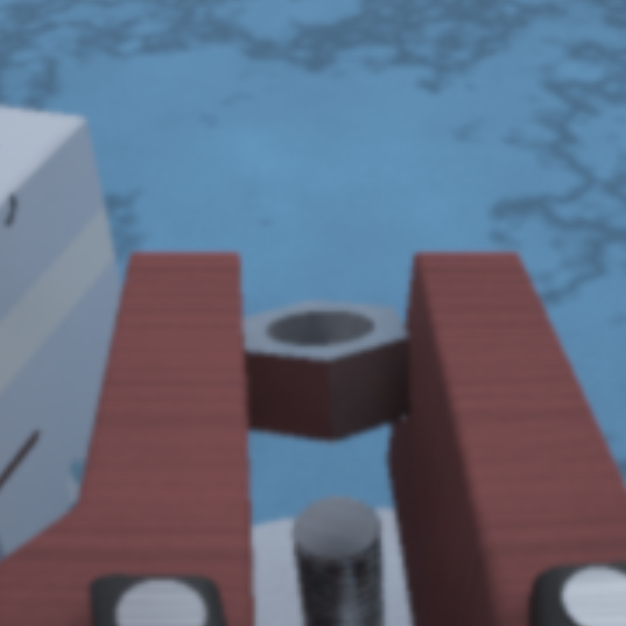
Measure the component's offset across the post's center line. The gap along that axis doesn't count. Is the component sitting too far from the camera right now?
Yes
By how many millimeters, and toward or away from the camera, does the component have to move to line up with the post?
0.9 mm toward the camera.
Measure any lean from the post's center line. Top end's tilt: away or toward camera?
away
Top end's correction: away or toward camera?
toward
